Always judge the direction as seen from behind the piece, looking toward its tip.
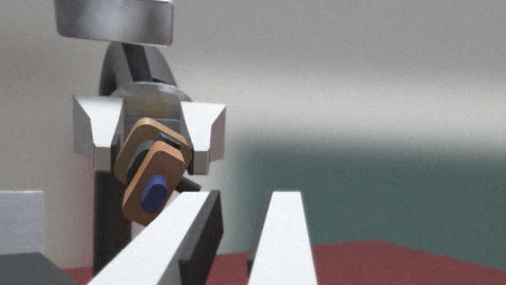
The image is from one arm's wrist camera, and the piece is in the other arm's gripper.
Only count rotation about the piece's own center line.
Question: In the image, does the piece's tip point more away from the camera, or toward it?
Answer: toward
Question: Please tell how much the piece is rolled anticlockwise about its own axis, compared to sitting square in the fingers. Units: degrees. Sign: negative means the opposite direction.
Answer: 28
